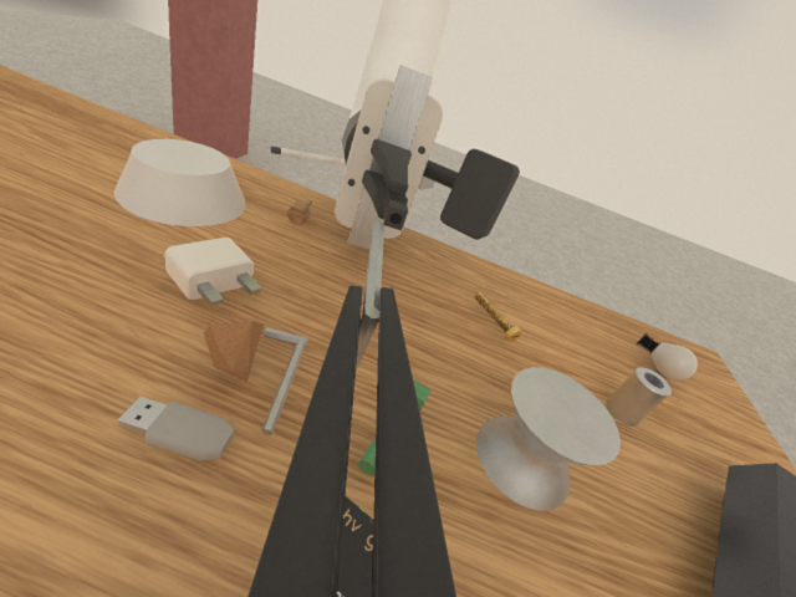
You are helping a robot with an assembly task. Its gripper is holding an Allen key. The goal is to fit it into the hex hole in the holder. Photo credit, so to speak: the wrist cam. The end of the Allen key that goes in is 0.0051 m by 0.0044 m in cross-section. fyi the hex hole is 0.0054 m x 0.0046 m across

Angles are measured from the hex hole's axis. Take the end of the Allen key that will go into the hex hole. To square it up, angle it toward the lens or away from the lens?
Away from the lens
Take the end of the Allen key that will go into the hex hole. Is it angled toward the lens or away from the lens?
Toward the lens
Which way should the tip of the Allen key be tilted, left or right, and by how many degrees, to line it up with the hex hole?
Left, 2 degrees
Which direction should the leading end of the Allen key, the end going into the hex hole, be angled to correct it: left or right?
left
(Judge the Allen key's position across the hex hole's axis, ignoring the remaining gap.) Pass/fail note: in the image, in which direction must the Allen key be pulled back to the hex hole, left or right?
Right
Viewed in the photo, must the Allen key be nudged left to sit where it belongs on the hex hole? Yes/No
No
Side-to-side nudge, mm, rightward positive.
7.1 mm
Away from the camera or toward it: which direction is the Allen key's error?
Away from the camera.
